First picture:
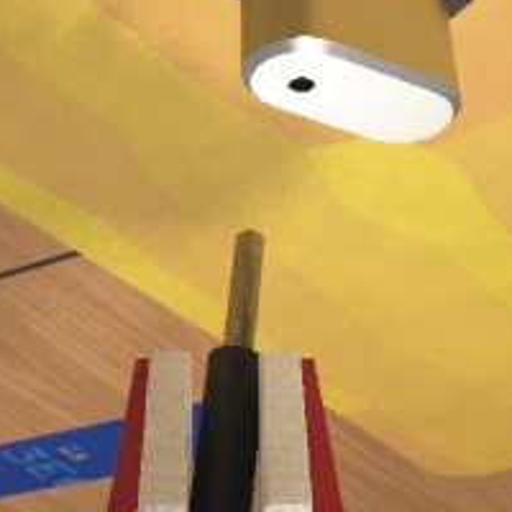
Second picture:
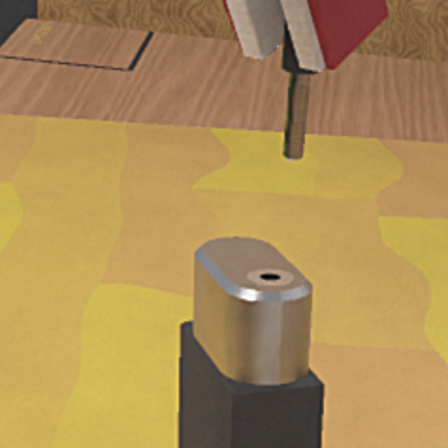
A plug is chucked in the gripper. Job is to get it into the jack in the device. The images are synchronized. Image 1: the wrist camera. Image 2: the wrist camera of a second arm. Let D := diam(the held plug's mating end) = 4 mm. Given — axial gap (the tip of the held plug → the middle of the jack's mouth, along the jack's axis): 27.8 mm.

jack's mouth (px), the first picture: (301, 84)
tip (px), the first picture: (250, 235)
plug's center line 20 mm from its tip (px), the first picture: (235, 374)
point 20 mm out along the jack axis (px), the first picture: (307, 201)
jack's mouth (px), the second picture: (270, 277)
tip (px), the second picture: (292, 158)
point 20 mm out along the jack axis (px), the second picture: (274, 183)
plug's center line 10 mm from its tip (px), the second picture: (297, 108)
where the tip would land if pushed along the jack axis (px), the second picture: (286, 293)
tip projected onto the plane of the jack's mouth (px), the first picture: (248, 66)

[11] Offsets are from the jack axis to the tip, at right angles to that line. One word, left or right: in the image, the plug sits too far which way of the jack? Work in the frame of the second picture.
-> right

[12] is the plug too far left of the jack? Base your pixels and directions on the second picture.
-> no

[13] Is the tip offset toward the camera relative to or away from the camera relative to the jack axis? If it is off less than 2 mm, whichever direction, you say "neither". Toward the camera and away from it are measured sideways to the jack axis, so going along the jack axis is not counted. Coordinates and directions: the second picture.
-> toward

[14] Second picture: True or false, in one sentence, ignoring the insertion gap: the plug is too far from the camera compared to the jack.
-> False, it is not too far from the camera.

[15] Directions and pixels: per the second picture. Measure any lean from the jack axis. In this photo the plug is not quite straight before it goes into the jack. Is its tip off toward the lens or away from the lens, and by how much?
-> Away from the lens, 7°

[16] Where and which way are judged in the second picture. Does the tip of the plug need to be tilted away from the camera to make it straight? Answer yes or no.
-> no
